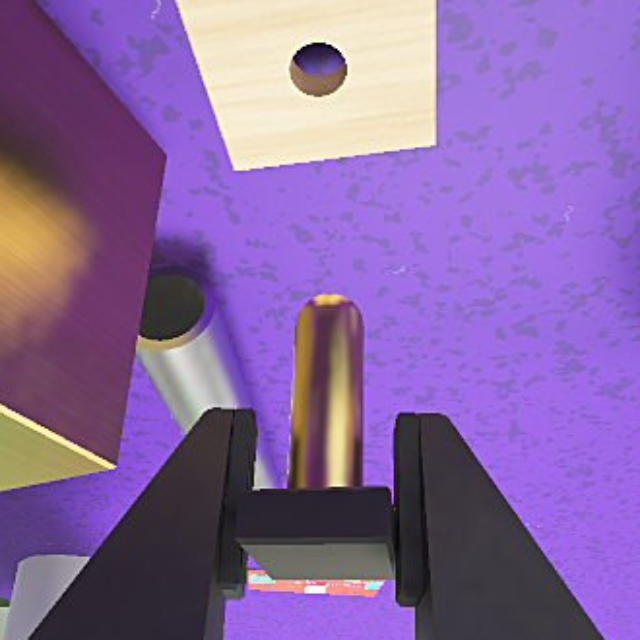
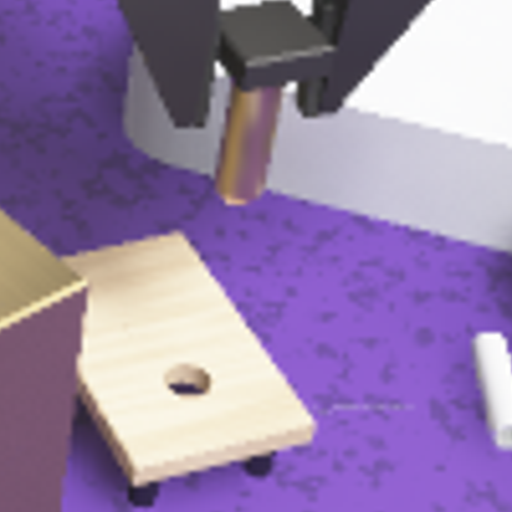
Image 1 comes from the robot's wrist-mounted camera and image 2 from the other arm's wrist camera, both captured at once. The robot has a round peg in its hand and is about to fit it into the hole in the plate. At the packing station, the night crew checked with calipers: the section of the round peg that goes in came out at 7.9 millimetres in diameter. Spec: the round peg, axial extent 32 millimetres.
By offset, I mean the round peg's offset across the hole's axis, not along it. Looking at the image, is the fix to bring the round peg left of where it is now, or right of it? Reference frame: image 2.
The fix is to bring it left.
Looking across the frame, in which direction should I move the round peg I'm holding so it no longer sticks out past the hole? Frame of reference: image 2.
To the left.
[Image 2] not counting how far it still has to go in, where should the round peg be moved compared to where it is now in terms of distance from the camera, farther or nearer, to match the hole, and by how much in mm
nearer, 0.9 mm
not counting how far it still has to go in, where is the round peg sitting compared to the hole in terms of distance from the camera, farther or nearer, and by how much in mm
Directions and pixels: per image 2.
farther, 0.9 mm
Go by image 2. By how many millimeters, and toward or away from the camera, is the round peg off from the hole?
0.9 mm away from the camera.
